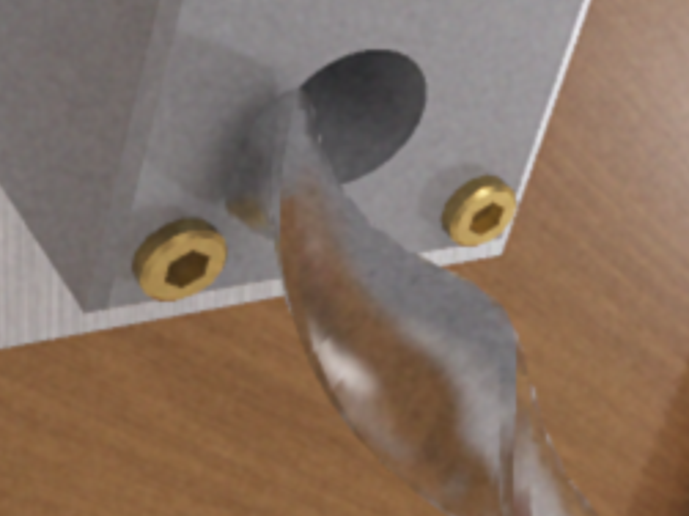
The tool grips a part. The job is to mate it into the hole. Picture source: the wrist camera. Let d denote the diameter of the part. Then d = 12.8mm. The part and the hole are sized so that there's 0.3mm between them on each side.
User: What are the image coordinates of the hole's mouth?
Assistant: (352, 118)
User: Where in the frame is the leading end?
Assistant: (269, 156)
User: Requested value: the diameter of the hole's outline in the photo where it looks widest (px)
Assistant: 172
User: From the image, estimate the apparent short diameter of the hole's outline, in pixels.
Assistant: 114
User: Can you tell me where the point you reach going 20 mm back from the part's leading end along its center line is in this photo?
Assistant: (393, 321)
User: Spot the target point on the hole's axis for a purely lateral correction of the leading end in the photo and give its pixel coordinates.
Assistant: (361, 128)
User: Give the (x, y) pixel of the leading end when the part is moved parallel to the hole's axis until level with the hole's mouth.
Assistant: (260, 146)
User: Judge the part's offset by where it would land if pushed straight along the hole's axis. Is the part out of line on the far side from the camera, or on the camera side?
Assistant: On the camera side, 3.9 mm.
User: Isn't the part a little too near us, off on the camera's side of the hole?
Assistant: Yes
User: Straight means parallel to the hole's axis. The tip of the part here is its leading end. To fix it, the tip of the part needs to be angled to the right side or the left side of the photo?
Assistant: It needs to be angled to the left side.
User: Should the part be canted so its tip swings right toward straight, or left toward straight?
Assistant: Left
